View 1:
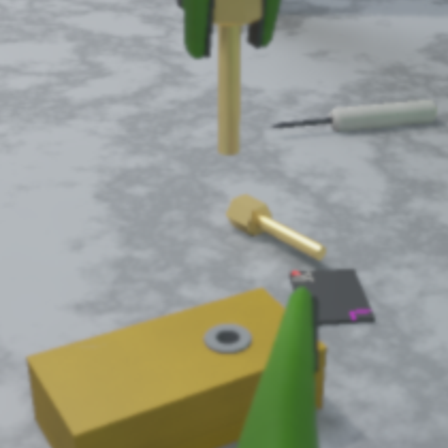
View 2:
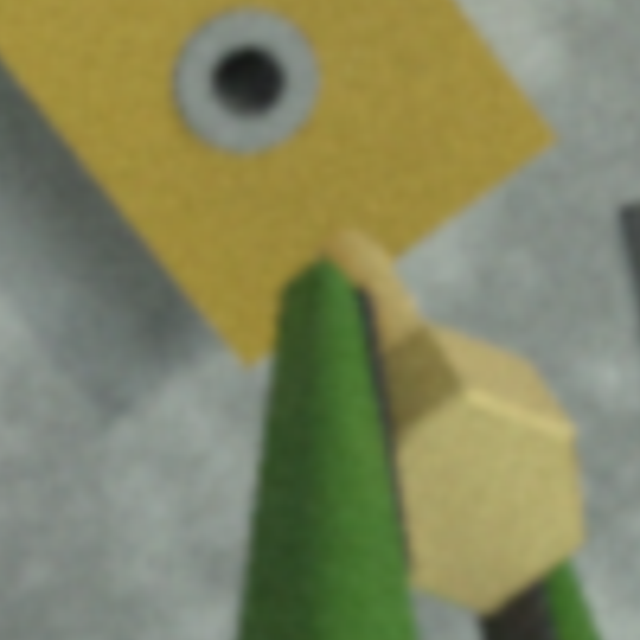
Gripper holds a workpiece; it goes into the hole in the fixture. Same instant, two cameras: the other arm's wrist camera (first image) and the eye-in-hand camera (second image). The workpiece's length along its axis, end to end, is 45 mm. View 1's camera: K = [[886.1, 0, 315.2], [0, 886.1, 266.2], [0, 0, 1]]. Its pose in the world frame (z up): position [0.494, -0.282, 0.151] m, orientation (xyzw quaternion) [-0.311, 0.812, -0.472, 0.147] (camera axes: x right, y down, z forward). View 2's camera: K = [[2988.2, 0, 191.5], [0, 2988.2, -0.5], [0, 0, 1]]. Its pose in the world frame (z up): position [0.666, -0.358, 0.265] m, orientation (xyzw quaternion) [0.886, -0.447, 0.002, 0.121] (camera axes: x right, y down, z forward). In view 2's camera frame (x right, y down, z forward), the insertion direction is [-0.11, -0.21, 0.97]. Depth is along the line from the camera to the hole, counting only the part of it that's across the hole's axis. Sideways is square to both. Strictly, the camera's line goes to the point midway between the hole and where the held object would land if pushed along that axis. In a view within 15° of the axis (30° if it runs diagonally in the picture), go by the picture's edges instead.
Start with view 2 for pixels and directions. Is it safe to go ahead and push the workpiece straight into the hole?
Yes. It's lined up and straight, so push it straight in.
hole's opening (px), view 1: (228, 336)
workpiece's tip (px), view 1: (228, 151)
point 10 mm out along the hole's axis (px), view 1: (228, 306)
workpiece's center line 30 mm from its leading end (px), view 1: (229, 28)
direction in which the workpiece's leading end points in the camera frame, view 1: [-0.05, 0.86, 0.51]
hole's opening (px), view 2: (247, 83)
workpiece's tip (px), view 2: (348, 267)
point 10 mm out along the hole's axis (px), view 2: (262, 111)
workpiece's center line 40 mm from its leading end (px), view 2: (460, 473)
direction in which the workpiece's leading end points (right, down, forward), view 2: [-0.11, -0.21, 0.97]
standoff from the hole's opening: 55 mm
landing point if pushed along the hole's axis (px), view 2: (247, 83)
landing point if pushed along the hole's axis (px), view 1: (228, 336)
